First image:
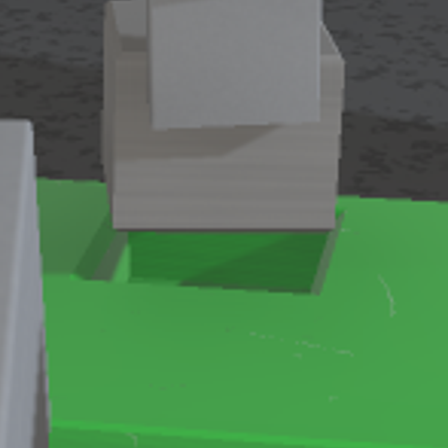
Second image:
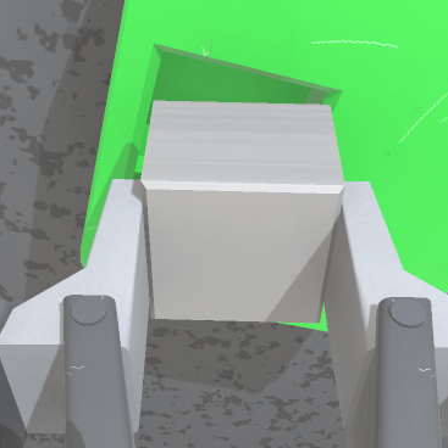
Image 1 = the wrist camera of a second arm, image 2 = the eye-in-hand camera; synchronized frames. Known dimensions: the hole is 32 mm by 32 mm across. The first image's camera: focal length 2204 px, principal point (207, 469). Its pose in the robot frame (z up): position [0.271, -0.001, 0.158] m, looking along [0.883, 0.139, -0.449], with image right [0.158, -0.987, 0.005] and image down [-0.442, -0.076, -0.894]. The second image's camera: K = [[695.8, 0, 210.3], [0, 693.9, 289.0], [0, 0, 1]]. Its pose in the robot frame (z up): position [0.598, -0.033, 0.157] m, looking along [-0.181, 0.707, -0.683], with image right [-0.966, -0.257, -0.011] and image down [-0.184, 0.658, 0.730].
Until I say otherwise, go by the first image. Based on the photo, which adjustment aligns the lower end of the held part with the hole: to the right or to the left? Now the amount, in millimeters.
0.0 mm
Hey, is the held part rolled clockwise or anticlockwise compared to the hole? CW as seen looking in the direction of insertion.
Anticlockwise
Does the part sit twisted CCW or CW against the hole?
It sits twisted 14.3° CCW.
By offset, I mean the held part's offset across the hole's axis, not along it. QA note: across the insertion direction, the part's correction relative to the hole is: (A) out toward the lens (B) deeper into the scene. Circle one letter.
B
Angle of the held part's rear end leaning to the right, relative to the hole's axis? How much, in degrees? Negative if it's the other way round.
1.8
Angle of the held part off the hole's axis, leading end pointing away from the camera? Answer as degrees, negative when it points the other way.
-1.1
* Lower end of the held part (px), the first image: (213, 198)
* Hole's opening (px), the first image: (213, 242)
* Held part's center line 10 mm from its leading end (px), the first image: (216, 132)
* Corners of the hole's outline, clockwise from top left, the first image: (128, 200), (332, 212), (307, 288), (85, 274)
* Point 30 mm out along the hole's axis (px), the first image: (214, 44)
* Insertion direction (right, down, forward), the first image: [-0.01, 0.89, 0.45]
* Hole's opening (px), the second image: (223, 146)
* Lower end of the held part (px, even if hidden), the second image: (238, 172)
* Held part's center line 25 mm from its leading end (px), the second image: (238, 259)
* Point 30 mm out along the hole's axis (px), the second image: (224, 250)
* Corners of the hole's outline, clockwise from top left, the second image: (162, 55), (328, 97), (273, 221), (130, 190)
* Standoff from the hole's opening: 7.8 mm
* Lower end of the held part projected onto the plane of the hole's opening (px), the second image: (237, 148)
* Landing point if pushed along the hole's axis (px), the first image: (213, 249)
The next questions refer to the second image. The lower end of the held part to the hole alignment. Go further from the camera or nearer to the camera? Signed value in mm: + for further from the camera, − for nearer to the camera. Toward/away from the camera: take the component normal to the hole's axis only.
-0.4
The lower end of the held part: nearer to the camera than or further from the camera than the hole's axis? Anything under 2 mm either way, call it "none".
none
